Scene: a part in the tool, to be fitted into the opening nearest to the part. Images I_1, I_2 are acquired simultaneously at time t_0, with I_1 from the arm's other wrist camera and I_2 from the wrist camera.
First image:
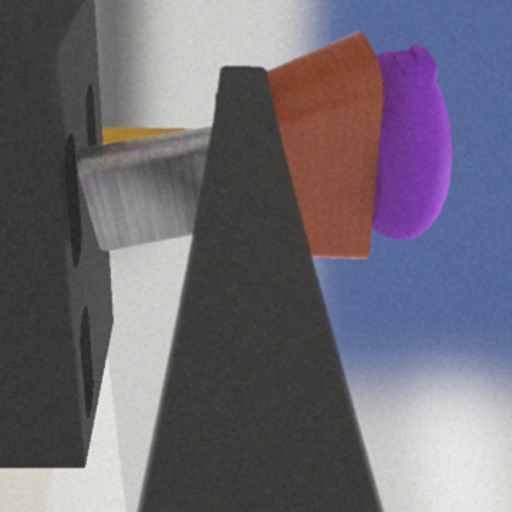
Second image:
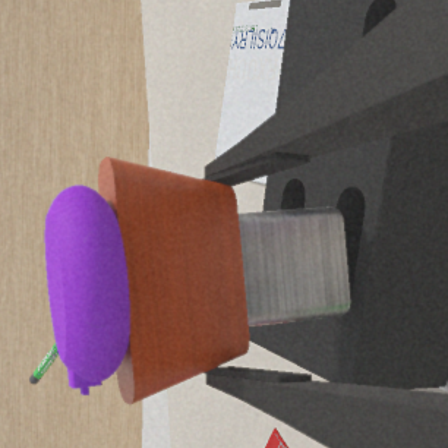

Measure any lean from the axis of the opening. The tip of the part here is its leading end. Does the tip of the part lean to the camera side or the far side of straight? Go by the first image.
It leans to the camera side, by 3.2°.

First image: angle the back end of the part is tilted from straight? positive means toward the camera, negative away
-3.2°

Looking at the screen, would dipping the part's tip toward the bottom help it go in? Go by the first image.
No

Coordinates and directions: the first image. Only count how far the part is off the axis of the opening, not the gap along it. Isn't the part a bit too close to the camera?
Yes

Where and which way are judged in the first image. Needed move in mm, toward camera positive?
-5.1 mm

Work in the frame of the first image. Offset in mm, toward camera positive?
5.1 mm
